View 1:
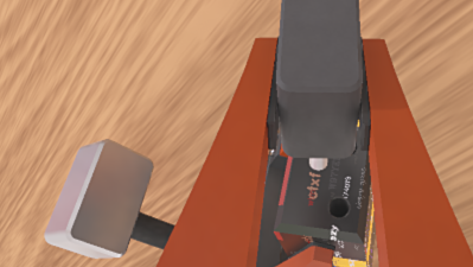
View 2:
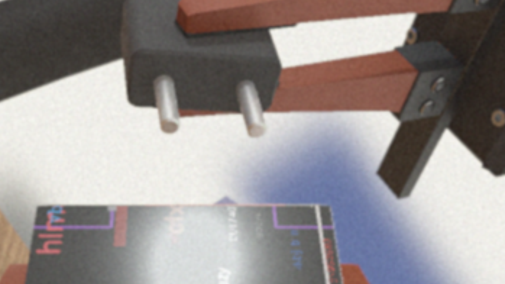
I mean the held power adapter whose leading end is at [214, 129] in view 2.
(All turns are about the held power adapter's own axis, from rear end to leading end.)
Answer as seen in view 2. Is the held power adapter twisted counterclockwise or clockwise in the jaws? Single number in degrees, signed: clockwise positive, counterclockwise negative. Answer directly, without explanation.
0
